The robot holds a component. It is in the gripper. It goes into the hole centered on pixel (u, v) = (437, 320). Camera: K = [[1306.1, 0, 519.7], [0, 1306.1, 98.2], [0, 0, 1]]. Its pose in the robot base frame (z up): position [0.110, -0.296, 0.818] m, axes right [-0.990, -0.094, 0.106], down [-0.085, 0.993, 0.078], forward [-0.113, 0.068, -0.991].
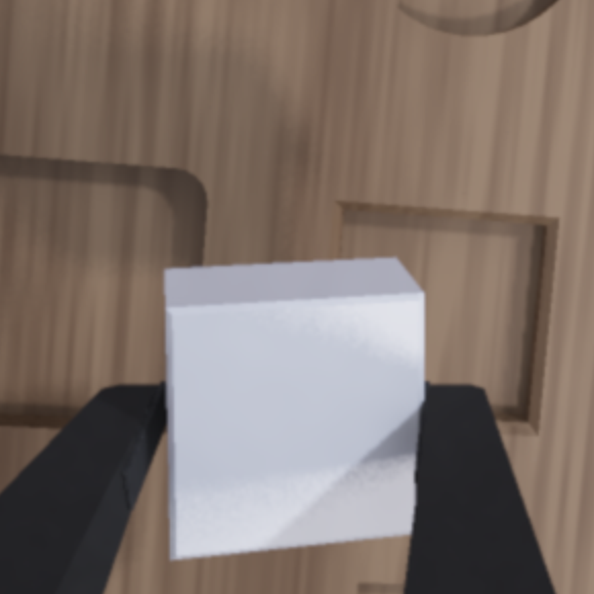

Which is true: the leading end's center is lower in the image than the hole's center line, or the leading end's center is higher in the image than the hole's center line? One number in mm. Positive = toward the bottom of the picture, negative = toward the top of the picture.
-4
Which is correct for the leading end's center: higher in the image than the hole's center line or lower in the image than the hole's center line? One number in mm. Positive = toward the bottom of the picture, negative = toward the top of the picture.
-4
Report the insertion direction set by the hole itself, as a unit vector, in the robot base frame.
[0.00, 0.00, -1.00]
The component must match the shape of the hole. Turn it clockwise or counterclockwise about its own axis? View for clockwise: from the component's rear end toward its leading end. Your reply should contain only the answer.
clockwise
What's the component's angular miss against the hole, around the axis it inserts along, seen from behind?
5 degrees counterclockwise
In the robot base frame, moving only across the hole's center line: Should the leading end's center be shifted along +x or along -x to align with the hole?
-x
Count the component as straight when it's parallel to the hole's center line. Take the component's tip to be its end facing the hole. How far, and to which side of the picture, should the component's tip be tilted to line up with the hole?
9° to the right
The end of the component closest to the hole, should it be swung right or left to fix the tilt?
It should be swung right.
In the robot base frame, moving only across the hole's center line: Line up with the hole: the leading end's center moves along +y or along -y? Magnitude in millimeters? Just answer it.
+y, 2 mm
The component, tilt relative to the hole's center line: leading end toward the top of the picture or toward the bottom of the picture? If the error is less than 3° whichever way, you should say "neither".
neither
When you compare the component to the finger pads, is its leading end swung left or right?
left
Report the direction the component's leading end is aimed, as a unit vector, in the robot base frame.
[0.16, -0.01, -0.99]
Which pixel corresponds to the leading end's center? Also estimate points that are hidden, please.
(283, 372)
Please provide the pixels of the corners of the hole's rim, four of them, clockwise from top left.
(343, 211), (548, 226), (529, 426), (326, 414)
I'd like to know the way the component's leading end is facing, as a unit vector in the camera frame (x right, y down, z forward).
[-0.26, -0.10, 0.96]
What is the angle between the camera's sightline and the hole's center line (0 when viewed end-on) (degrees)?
14°
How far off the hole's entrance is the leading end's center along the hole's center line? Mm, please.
Can't tell exactly from nearly end-on: probably 40 to 64 mm. A look from the side would help.
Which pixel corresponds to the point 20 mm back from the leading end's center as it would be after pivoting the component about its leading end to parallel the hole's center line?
(271, 419)
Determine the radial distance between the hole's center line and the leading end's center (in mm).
23 mm
